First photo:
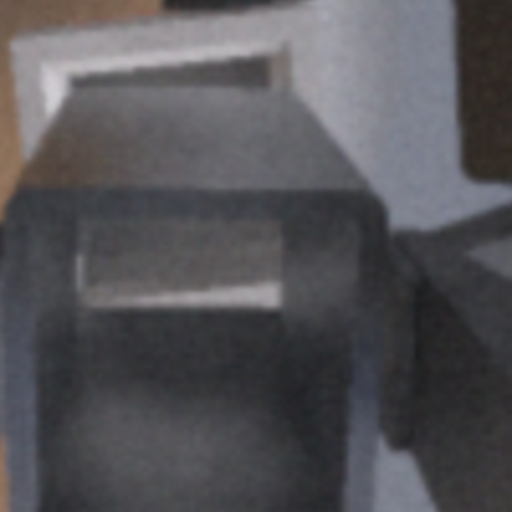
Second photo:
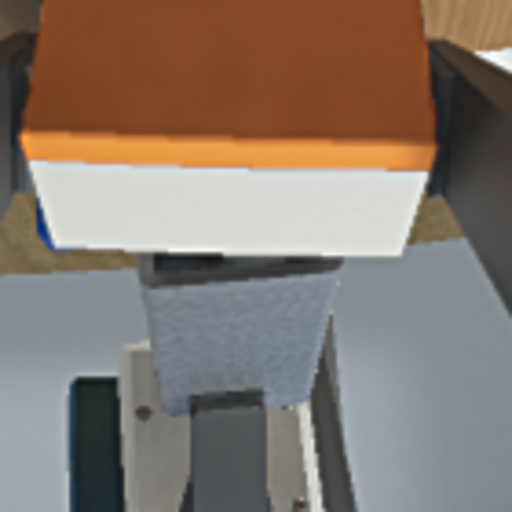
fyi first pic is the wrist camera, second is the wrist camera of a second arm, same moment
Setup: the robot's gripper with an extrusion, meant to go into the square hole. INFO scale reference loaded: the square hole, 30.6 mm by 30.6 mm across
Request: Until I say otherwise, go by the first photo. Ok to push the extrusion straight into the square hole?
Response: No. Turn the extrusion 7 deg anticlockwise, as seen from its rear end. Then slide it straight in.
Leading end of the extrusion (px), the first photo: (181, 207)
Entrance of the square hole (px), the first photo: (178, 173)
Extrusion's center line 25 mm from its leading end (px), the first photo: (184, 253)
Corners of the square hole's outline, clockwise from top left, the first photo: (57, 77), (276, 53), (297, 266), (83, 290)
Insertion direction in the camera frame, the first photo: [-0.03, -0.16, 0.99]
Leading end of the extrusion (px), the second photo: (232, 191)
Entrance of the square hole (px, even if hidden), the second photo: (232, 108)
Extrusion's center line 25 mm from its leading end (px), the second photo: (231, 260)
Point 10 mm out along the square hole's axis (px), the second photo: (231, 147)
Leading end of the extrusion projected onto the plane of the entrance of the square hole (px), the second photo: (233, 108)
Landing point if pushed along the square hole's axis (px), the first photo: (179, 175)
